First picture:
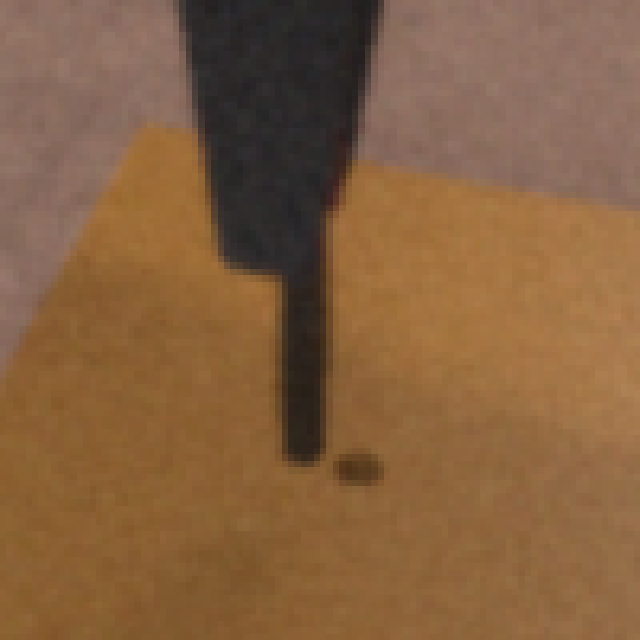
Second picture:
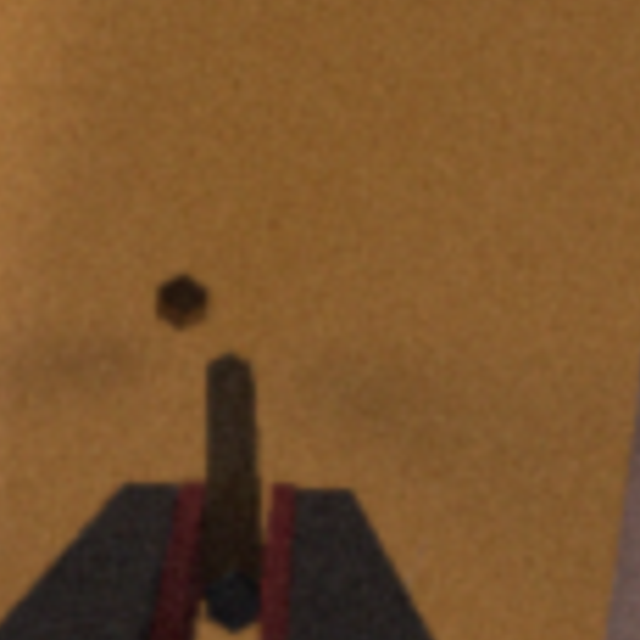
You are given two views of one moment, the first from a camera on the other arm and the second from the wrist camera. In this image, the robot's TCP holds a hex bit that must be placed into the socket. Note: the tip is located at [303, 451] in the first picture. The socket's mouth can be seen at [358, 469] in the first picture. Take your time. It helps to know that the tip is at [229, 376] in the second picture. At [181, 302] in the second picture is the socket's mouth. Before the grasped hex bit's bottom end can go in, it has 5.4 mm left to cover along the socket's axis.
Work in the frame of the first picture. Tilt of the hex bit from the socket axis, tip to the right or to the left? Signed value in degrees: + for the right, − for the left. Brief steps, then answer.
Tip at [303, 451]
20 mm back along its center line: [303, 297]
If it were straight, that would be at [311, 289]
The difference has a component of 8.1 px to the left
At about 11.63 px/mm, that's 8.1 / 11.63 = 0.7 mm
Its back end leans asin(0.7 / 20) = 2° that way, so its tip points to the right
So: +2

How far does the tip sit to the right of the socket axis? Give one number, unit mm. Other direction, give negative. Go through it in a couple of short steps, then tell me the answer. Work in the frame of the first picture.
Tip at [303, 451], socket at [358, 469]
Gap along the axis ≈ 5.4 mm
Pushed straight in, it lands at [301, 491]
Its miss has a component of 55.3 px to the left
Scale that way ≈ 10.45 px/mm
Offset = 55.3 / 10.45 = 5.3 mm
So: -5.3

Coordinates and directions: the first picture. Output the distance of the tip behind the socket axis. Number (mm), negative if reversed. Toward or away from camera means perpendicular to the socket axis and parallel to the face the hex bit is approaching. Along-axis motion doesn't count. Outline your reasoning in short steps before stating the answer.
The first picture: tip at [303, 451], socket at [358, 469]
The second picture: tip at [229, 376], socket at [181, 302]
Let g be the gap along the axis, d the offset away from the first picture's camera, and s the offset to the right in the first picture
s ≈ -5.3 mm
In the first picture it looks 1.2 mm out along the axis: 0.7 g + 0.72 d + 0.01 s = 1.2
In the second picture it looks 5.4 mm across the axis (right is positive): -0.91 d - 0.41 s = 5.4
Solving: g = 5.4 mm, d = -3.5 mm
So: -3.5

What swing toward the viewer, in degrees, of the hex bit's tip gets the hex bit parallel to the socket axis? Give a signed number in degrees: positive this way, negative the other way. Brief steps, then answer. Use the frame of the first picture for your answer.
If it were straight, the hex bit would be seen about 45° from end-on
It's seen about 42° from end-on
Its back end leans 45 - 42 = 3° toward the viewer, so its tip points away from the viewer
So: +3
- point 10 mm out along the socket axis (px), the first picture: [364, 394]
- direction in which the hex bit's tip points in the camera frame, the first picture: [0.07, 0.67, 0.74]
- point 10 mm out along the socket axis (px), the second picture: [172, 336]
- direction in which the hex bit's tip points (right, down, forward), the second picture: [-0.02, -0.44, 0.90]
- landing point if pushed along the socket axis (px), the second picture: [232, 356]
